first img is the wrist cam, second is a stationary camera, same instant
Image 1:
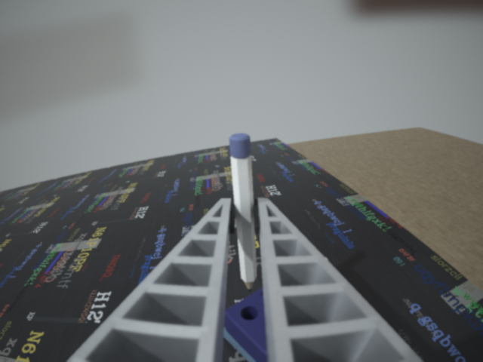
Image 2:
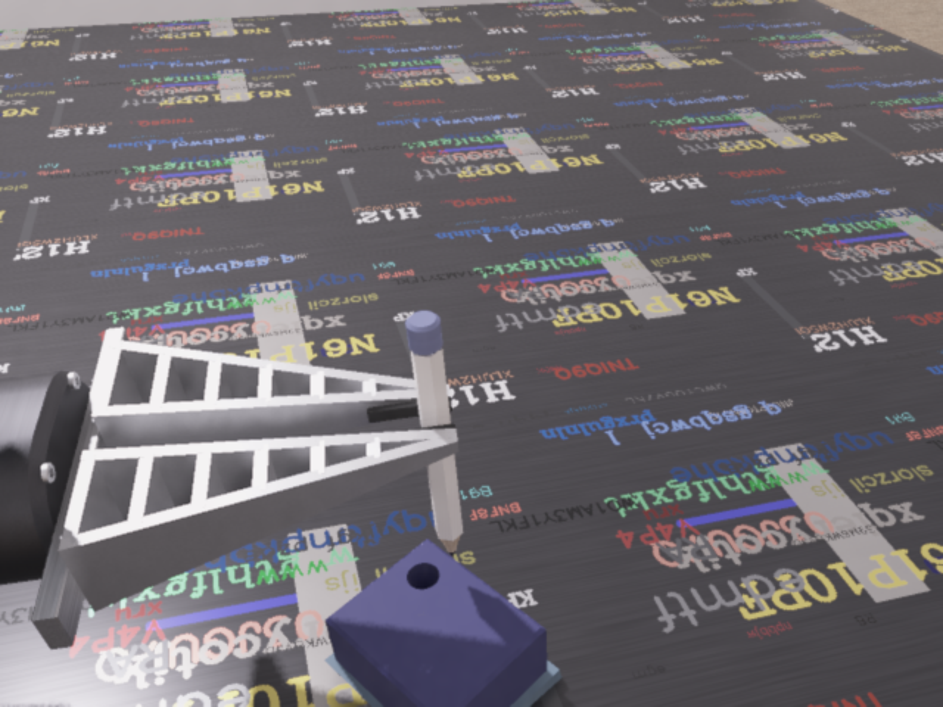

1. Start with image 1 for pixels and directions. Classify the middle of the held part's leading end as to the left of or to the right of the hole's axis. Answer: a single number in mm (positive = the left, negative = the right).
-1.2
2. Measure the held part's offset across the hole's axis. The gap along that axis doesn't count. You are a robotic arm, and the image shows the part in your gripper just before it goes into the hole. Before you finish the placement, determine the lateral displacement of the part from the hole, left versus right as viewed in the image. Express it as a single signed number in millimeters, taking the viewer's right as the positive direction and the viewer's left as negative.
+1.2 mm
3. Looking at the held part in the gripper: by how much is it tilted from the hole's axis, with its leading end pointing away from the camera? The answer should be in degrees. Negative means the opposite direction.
0
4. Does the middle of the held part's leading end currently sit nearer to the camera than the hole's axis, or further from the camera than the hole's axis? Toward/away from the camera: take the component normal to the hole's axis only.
further
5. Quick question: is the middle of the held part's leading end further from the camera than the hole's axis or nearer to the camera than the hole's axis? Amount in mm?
further, 10.2 mm
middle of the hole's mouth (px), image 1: [249, 313]
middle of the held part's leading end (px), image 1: [249, 290]
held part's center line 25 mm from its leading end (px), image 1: [247, 260]
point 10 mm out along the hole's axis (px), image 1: [248, 302]
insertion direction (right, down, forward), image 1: [0.07, 0.91, 0.41]
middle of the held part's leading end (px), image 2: [452, 555]
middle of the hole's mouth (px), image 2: [423, 576]
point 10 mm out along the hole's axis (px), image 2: [419, 555]
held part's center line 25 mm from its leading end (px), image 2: [445, 501]
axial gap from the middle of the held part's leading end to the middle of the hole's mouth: 9.1 mm
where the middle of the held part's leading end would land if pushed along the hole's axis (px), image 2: [454, 573]
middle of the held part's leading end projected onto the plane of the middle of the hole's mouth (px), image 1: [250, 300]
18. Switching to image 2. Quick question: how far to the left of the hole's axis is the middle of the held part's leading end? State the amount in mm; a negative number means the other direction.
-10.2
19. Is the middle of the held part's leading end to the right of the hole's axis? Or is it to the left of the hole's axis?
right
